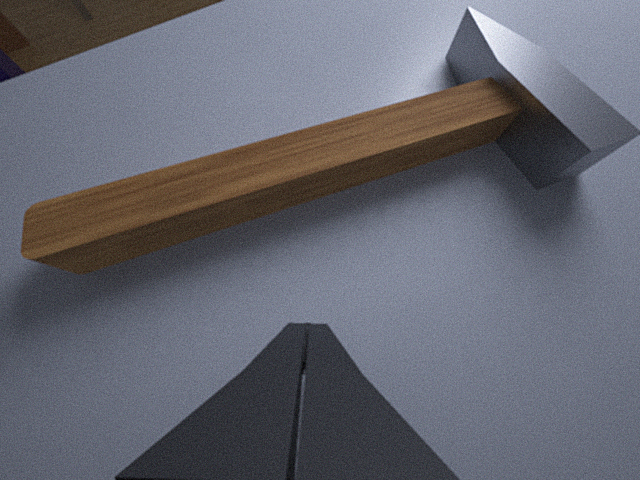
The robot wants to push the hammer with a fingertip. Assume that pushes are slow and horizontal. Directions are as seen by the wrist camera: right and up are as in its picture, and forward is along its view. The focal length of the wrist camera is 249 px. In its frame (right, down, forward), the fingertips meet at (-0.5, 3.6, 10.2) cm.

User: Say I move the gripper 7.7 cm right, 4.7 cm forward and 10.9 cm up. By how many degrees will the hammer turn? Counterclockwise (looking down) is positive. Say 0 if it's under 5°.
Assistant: -19
